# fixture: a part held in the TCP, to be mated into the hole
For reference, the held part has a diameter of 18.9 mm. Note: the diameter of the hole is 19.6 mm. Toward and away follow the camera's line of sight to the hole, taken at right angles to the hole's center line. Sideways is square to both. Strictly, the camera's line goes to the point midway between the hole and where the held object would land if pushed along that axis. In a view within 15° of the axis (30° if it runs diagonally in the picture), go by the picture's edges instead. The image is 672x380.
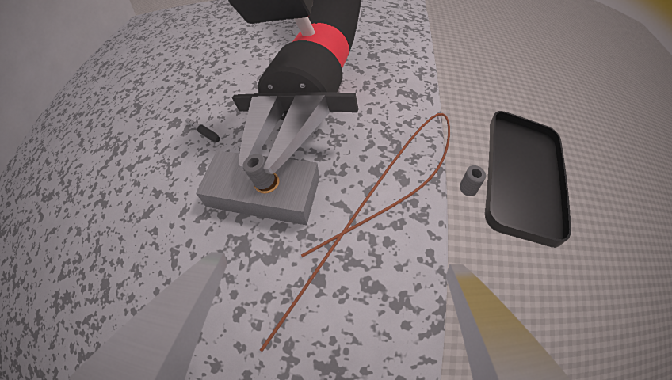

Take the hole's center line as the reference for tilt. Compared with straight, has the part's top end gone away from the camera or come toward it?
Away

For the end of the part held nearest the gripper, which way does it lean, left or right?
left
